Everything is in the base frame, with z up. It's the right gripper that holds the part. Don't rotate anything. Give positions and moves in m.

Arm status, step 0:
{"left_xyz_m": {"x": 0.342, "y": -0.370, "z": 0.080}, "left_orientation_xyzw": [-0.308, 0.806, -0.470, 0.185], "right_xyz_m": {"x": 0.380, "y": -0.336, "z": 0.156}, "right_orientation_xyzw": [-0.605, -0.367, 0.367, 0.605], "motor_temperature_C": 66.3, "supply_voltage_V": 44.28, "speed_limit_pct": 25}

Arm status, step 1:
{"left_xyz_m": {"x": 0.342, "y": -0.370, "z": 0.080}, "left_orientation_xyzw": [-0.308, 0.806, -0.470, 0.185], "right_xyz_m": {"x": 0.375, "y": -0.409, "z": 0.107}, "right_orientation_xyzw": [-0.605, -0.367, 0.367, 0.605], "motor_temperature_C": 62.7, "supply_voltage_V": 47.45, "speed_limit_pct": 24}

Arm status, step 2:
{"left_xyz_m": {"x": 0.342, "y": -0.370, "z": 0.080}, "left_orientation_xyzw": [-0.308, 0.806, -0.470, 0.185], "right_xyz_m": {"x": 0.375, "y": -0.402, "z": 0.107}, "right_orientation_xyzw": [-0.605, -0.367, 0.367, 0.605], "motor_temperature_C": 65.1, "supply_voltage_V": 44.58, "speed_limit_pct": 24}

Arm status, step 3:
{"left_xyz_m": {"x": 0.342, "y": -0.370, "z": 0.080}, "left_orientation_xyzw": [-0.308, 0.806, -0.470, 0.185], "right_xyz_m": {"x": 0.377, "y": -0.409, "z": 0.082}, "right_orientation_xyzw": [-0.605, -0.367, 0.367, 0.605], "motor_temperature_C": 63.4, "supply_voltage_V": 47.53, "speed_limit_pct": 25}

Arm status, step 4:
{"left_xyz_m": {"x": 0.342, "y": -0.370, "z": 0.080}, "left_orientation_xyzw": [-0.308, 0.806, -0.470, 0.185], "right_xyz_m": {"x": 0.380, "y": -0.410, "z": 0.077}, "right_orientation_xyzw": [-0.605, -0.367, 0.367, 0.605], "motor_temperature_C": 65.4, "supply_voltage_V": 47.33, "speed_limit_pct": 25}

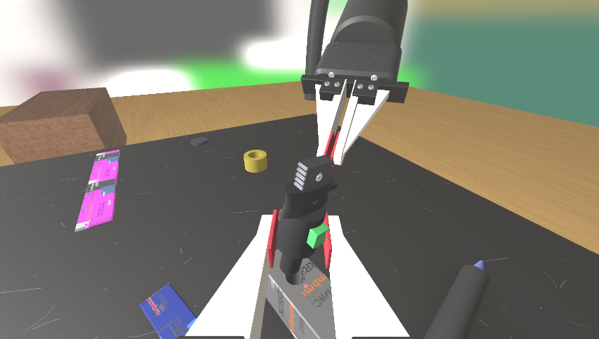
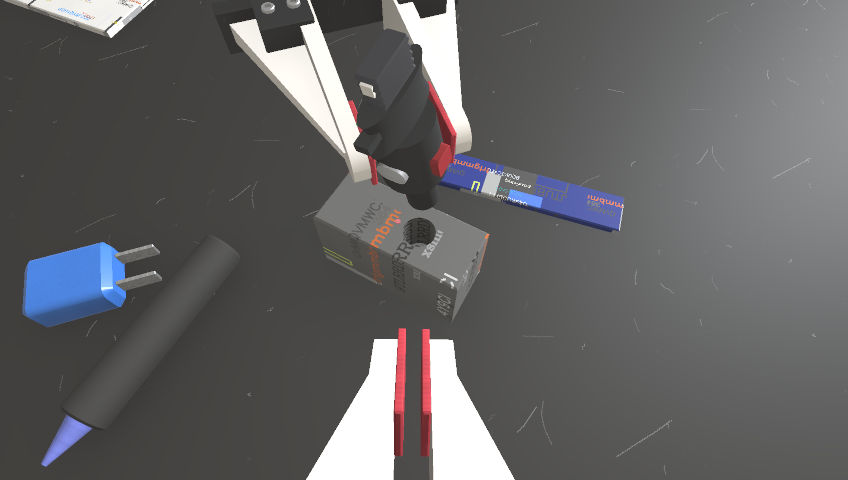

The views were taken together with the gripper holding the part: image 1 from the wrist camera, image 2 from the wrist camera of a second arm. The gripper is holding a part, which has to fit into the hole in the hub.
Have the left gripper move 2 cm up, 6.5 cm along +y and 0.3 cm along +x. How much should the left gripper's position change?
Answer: {"x": 0.003, "y": 0.065, "z": 0.020}
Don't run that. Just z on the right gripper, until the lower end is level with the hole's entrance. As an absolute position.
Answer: {"x": 0.380, "y": -0.410, "z": 0.062}
